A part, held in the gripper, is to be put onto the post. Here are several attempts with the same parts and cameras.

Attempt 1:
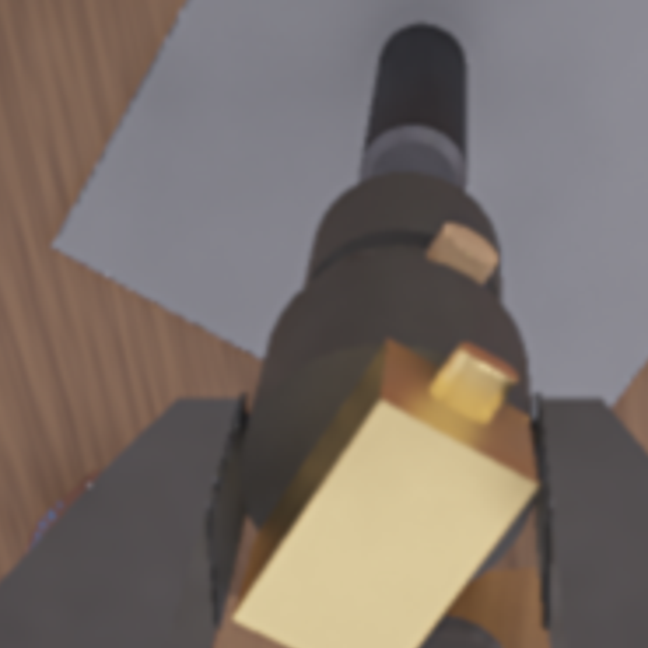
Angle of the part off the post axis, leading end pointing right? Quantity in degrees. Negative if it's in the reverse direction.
0.0
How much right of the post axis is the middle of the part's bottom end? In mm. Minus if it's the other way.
0.0
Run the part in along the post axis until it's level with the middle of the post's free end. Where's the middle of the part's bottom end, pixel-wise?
[412, 181]

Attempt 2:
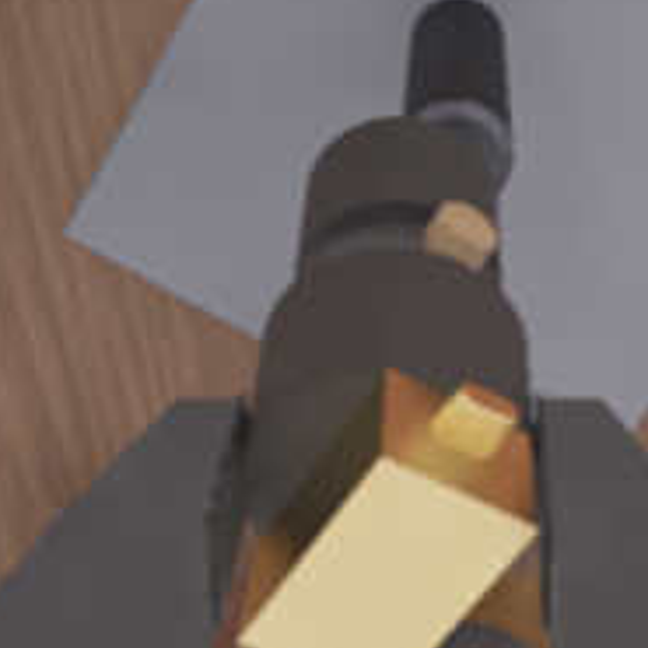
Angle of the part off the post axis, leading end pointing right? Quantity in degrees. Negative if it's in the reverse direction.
-1.1
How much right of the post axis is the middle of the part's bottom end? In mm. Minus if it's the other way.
-6.8
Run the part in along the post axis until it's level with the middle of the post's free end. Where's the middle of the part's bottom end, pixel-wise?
[406, 160]

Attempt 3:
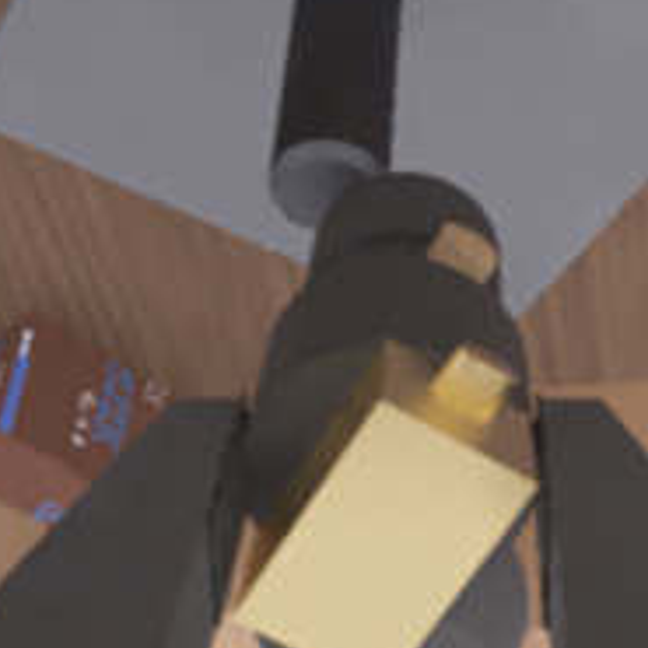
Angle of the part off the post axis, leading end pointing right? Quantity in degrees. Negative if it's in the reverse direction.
1.4
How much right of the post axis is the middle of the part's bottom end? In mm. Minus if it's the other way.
10.9
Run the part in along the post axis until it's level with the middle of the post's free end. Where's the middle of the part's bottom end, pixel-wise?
[407, 231]

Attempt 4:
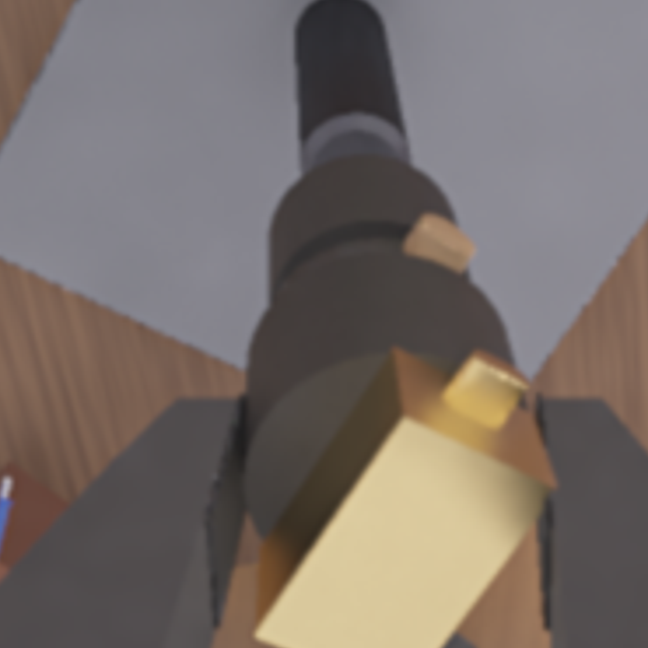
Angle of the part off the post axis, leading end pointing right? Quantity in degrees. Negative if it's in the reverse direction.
-0.1
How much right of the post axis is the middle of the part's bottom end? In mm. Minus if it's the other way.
-0.2
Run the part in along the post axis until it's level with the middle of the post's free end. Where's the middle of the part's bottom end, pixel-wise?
[355, 171]

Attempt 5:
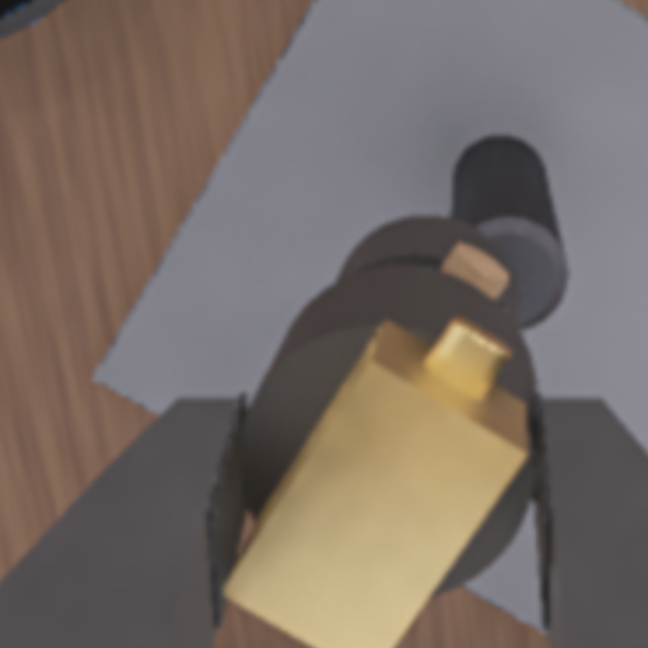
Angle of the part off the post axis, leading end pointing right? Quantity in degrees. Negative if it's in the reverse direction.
3.1
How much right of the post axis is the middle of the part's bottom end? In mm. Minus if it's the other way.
-10.8
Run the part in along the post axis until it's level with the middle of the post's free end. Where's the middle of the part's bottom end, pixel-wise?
[427, 300]

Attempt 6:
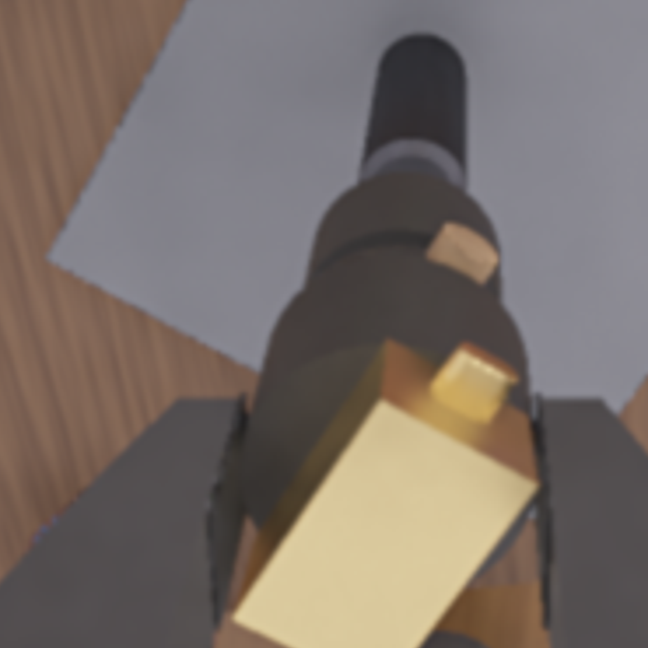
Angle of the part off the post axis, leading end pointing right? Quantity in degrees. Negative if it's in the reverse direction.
0.0
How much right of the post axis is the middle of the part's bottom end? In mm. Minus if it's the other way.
0.1
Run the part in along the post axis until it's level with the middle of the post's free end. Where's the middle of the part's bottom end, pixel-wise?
[411, 194]

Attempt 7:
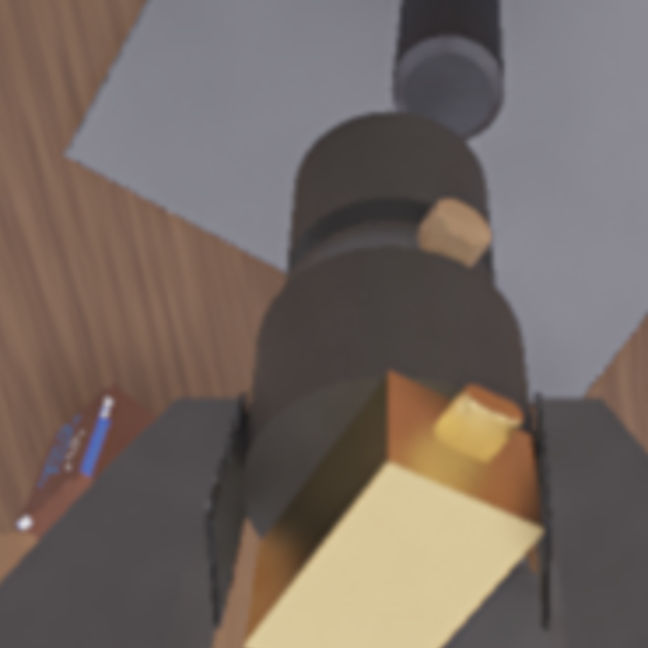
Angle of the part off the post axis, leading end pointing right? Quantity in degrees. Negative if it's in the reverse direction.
-2.5
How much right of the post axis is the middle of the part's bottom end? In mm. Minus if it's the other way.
-6.8
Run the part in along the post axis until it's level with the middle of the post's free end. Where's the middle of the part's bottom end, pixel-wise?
[397, 120]

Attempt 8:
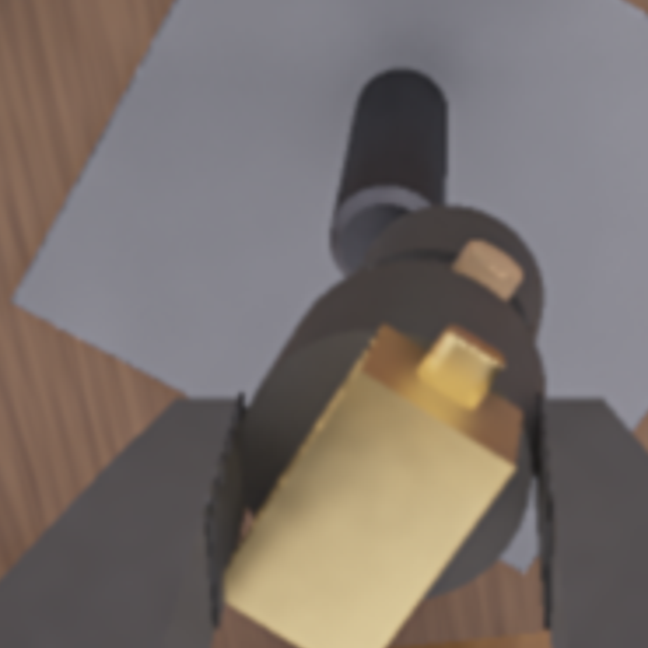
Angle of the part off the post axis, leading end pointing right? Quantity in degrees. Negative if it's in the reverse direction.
7.0
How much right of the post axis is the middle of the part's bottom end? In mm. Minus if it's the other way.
9.0
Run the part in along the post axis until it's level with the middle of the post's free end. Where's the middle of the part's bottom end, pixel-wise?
[451, 265]
